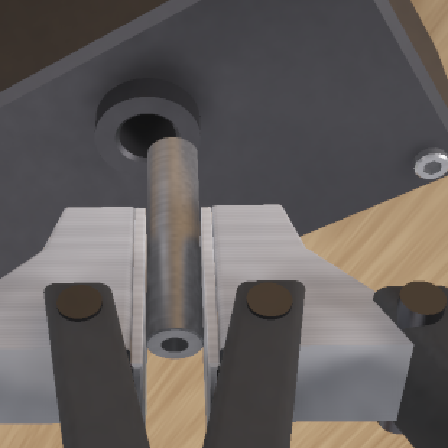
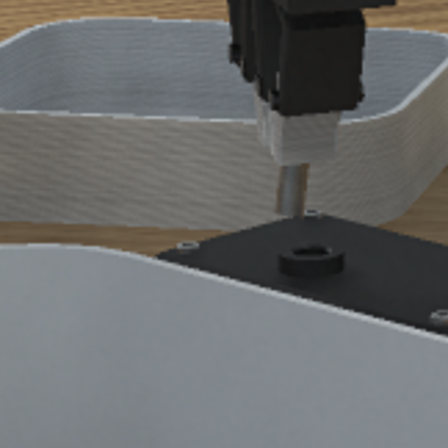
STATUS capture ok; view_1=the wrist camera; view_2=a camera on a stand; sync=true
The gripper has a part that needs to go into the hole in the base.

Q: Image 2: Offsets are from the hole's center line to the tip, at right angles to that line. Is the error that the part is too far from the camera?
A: Yes
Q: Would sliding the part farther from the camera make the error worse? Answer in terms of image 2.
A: Yes
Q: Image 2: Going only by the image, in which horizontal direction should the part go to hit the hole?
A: Rightward
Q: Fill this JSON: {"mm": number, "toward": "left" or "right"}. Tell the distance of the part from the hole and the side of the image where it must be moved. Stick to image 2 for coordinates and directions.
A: {"mm": 4.9, "toward": "right"}
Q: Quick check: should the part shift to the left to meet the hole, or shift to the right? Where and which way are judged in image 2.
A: It should shift to the right.
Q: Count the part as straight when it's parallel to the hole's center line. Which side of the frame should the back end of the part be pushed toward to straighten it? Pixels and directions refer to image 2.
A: Left
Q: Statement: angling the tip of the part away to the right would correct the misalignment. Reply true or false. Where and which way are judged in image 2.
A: true
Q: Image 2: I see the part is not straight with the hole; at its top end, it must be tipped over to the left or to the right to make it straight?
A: It must be tipped to the left.
